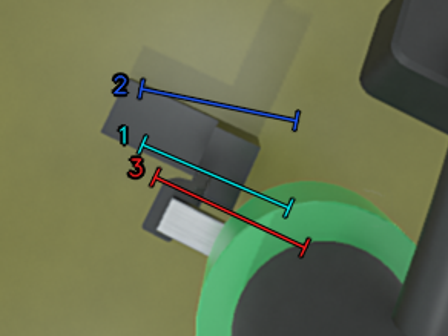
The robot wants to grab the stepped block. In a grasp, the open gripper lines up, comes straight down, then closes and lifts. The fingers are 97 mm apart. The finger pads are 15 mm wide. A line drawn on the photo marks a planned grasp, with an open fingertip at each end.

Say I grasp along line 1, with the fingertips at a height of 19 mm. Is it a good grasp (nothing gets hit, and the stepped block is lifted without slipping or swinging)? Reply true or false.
true
